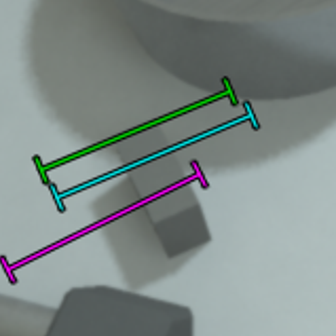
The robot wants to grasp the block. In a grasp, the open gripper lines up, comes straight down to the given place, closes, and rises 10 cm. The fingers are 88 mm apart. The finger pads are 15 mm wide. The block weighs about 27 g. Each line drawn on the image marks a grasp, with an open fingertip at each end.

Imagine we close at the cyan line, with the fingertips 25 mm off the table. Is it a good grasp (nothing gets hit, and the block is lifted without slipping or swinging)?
Yes.
